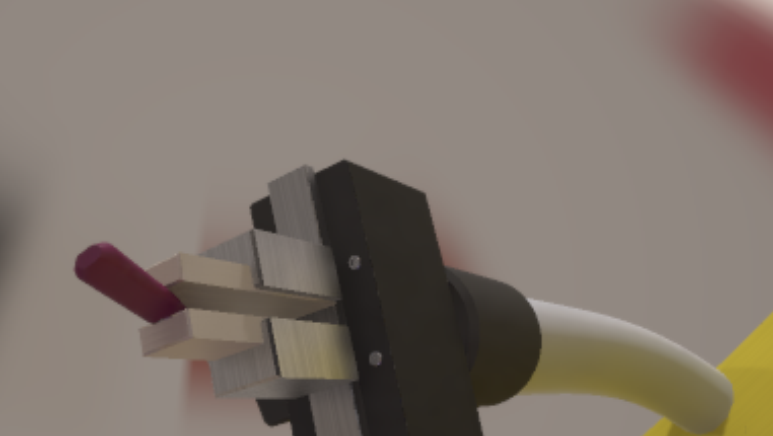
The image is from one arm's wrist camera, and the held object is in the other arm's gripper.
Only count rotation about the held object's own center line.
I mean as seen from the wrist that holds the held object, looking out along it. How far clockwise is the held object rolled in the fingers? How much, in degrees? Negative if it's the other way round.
25
